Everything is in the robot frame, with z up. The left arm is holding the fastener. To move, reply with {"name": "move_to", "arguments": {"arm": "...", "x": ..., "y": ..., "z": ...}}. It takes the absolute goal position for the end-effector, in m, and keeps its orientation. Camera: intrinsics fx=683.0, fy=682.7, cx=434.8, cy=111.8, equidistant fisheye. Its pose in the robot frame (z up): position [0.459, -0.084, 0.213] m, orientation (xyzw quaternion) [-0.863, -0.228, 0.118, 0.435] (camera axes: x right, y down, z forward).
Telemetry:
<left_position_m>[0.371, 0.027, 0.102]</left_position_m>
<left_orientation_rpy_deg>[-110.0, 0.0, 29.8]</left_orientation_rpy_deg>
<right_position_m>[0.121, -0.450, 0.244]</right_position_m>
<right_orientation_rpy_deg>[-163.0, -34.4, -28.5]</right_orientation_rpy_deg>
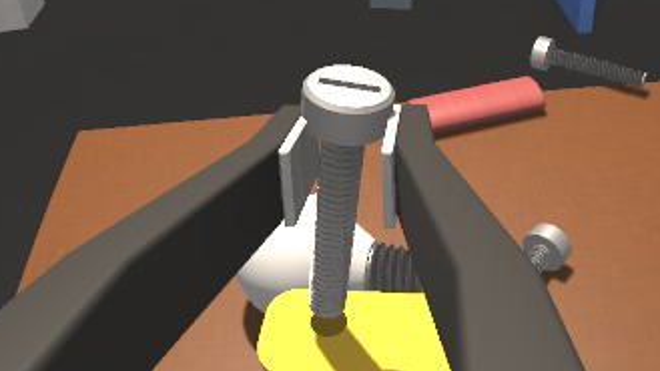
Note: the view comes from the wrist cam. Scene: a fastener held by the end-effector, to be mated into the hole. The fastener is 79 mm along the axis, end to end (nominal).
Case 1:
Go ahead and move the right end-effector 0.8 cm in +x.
{"name": "move_to", "arguments": {"arm": "right", "x": 0.129, "y": -0.450, "z": 0.244}}
